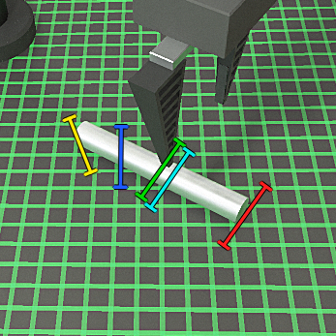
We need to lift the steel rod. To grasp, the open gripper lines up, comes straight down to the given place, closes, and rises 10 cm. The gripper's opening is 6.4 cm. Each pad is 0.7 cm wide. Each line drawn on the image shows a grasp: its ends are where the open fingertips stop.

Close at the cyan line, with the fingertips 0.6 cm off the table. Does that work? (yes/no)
yes
